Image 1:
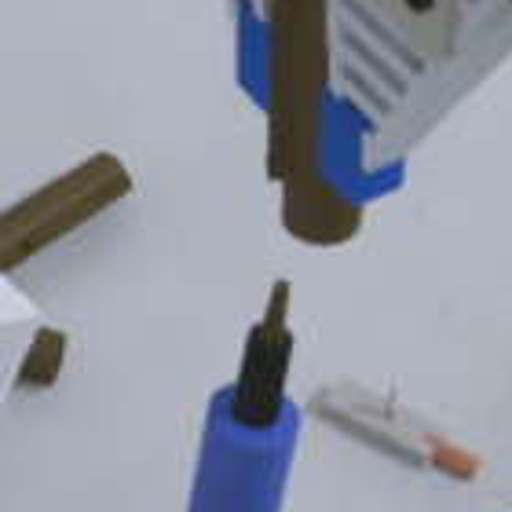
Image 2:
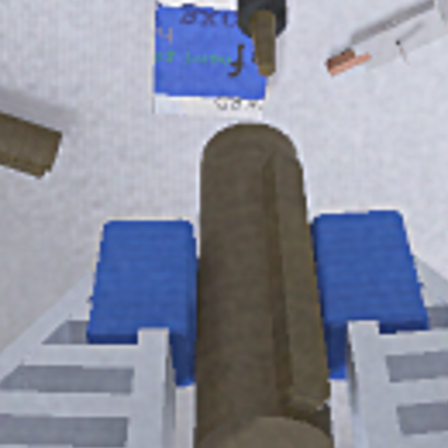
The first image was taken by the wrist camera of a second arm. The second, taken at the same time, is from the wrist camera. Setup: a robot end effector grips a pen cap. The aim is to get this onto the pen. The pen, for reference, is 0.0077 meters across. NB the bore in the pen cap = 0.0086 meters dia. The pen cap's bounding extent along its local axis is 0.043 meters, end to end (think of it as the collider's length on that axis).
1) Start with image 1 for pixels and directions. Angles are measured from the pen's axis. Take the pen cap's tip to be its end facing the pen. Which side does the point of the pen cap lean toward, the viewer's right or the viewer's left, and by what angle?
The viewer's right, 6°
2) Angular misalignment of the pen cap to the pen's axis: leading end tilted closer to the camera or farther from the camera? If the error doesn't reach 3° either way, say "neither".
farther
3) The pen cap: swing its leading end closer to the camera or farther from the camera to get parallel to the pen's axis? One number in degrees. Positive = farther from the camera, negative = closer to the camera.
-6
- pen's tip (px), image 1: [282, 284]
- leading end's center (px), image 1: [321, 218]
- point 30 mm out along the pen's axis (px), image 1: [316, 124]
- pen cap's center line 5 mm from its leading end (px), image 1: [322, 193]
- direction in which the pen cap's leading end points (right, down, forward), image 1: [0.08, 0.74, 0.67]
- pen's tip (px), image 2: [266, 70]
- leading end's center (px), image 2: [249, 161]
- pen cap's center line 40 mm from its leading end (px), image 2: [263, 429]
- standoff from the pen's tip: 14.3 mm
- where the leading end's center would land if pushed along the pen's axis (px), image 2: [245, 83]
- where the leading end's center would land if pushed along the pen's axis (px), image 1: [304, 292]
